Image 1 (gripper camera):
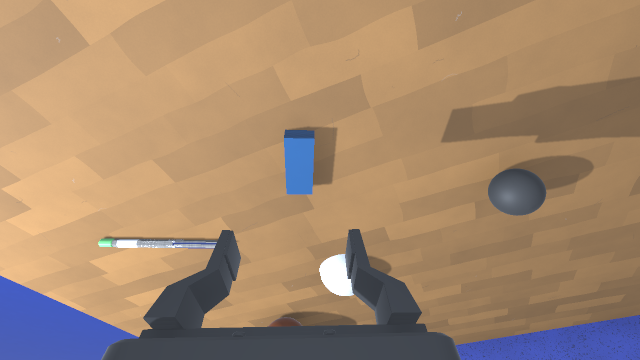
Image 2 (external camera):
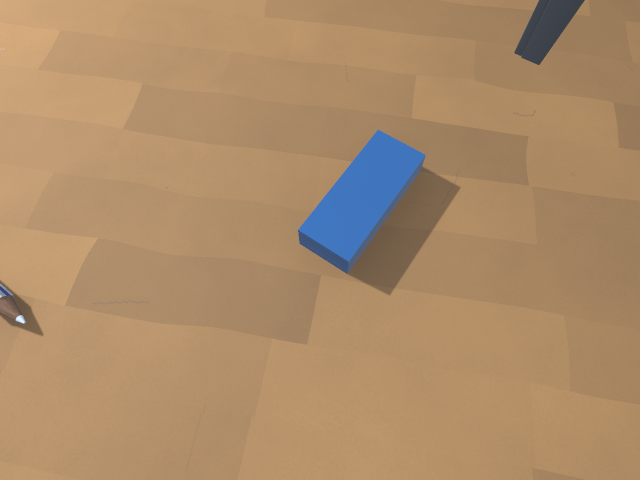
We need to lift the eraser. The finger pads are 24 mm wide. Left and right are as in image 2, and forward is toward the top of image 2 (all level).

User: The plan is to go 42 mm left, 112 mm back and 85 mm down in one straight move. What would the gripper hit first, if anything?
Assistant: Nothing
